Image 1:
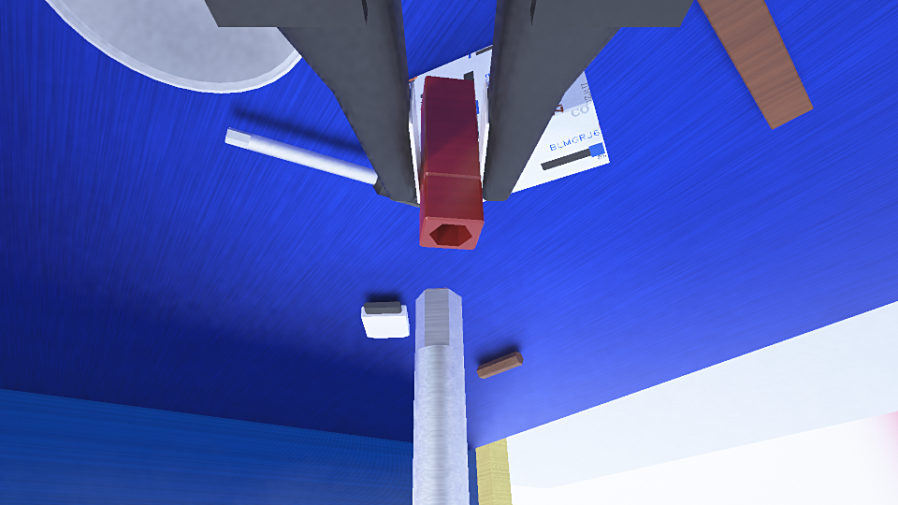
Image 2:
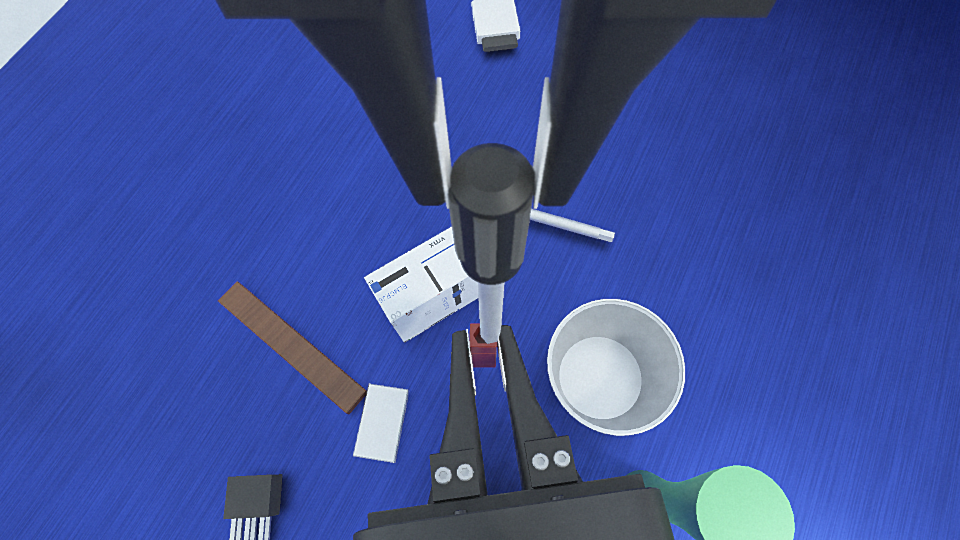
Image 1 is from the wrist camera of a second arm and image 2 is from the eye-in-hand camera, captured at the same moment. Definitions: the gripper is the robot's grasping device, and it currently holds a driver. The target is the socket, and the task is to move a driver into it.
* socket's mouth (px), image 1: [450, 235]
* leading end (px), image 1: [438, 296]
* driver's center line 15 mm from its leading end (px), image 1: [439, 386]
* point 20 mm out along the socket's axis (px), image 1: [453, 335]
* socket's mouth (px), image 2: [483, 335]
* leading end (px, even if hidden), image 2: [490, 334]
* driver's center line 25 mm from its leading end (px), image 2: [490, 314]
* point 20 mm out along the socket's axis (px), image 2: [482, 320]
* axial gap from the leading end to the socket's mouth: 15 mm
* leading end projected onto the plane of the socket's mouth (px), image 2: [490, 344]
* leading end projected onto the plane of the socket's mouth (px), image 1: [437, 222]
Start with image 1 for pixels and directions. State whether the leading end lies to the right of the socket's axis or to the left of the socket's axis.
left
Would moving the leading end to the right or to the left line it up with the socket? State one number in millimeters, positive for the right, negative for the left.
2
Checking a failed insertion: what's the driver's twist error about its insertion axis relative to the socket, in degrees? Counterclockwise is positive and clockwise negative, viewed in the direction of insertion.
13°
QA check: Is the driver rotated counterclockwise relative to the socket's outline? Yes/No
Yes
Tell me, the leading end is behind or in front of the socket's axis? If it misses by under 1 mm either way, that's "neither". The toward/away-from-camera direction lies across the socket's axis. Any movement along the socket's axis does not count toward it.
in front
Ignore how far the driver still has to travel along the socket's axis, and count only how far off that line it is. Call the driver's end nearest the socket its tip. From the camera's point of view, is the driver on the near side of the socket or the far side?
The near side.
